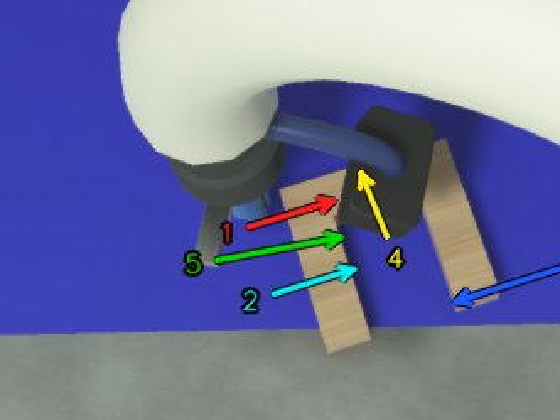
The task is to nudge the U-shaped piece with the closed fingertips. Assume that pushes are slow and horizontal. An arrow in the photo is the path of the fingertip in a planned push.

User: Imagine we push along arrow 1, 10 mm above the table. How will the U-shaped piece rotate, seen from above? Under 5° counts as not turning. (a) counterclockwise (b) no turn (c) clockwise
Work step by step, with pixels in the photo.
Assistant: The push goes from (248, 227) to (333, 200).
In the photo, it goes mostly right.
The center of mass is at (384, 232).
The push's line passes above the center of mass.
Pushing right, above the center of mass, turns it clockwise.
Answer: c
